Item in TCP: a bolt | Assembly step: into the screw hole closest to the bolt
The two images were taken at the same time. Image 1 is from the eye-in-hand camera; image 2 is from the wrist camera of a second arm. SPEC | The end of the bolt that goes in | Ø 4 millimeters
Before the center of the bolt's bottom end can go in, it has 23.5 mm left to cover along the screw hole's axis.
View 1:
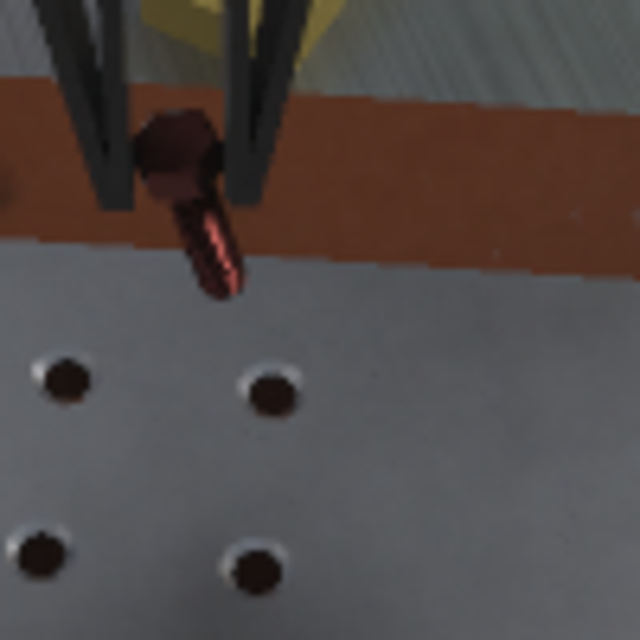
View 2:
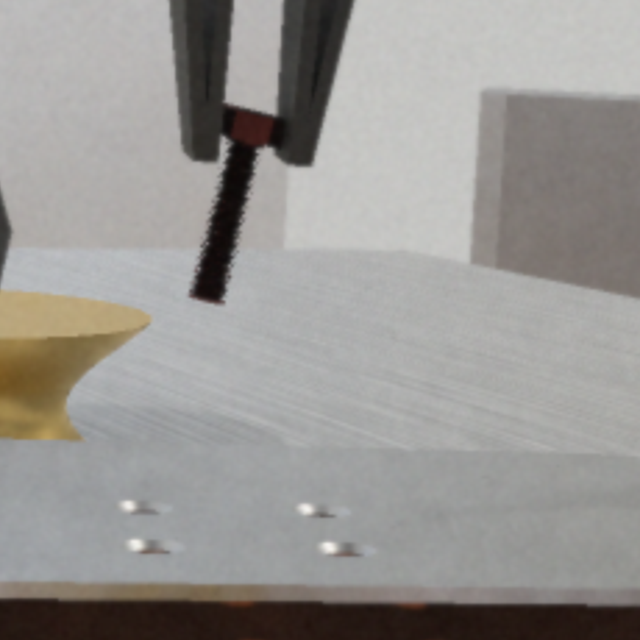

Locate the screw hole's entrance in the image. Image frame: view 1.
[272, 390]
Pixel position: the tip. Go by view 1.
[223, 280]
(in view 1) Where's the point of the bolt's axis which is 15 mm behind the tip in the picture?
[184, 173]
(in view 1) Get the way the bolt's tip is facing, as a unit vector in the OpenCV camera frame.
[0.27, 0.57, 0.78]
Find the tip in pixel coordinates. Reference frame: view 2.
[206, 300]
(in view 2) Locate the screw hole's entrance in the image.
[152, 546]
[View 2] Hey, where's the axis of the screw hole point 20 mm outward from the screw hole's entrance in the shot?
[163, 340]
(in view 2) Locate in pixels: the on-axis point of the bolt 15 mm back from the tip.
[243, 151]
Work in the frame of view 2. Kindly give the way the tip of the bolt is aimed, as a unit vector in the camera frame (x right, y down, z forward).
[-0.24, 0.97, 0.02]
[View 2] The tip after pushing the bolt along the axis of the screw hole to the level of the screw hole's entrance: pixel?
[193, 538]
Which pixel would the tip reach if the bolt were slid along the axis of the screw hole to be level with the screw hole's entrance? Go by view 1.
[222, 424]
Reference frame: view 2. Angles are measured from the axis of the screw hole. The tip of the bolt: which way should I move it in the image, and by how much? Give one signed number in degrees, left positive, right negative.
-10.8°
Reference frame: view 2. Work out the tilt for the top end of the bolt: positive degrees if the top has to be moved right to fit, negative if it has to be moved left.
-10.8°
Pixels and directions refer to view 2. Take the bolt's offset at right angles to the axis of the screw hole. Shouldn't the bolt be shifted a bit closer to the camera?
Yes
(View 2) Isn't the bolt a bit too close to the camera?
No
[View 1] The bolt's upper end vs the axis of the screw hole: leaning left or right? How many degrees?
left, 11.0°
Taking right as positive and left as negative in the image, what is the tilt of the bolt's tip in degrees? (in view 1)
11.0°
